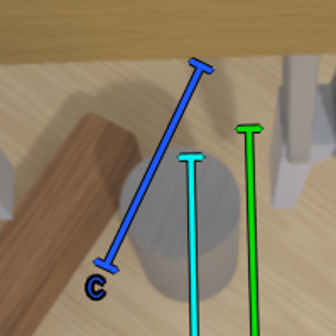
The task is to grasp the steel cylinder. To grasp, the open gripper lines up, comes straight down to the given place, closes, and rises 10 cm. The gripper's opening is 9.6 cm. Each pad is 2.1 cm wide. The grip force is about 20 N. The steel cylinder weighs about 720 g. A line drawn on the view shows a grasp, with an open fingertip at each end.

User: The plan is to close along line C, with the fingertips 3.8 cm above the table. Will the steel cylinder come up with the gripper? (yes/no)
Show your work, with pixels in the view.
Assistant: Open fingertips: [106, 265] and [201, 66]
Way in: clear.
The fingers overlap it by 2.4 cm from their tips.
They meet a corner or a slope.
That's too steep for friction to hold.
Answer: no
